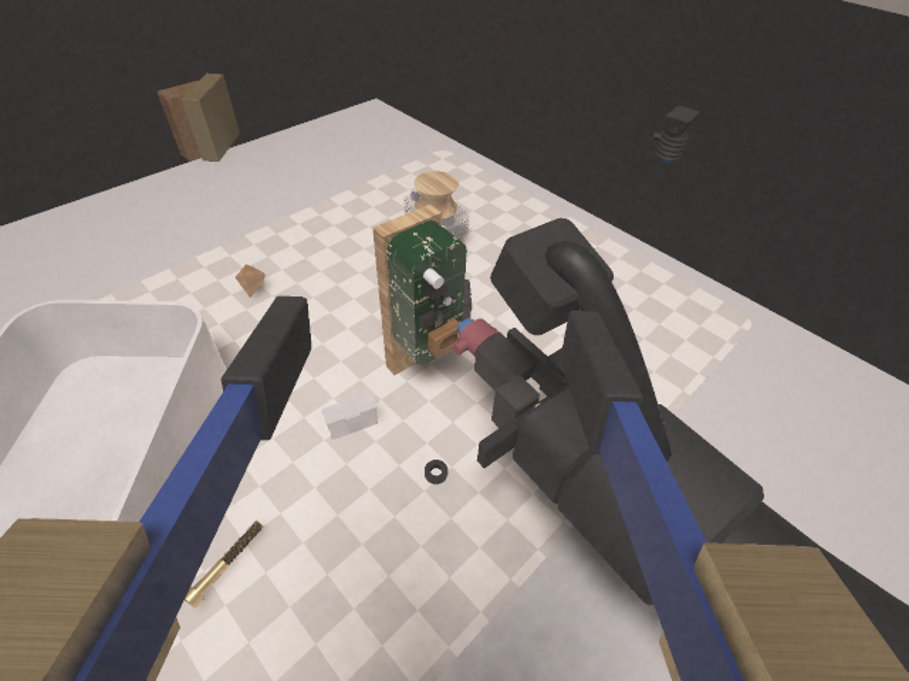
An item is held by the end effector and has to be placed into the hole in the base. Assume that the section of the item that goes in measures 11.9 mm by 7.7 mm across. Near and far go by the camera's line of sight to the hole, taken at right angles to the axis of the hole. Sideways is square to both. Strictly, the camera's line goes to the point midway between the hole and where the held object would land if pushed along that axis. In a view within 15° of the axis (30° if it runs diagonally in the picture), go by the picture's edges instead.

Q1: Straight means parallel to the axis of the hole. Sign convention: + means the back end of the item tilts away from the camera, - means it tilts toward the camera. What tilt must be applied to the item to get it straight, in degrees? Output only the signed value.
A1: -4

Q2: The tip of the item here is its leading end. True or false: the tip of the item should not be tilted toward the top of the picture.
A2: False

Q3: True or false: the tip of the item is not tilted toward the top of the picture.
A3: True

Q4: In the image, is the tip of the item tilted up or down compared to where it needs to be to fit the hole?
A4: down

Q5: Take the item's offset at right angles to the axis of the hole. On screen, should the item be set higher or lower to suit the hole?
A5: lower

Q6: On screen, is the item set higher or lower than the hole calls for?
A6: higher
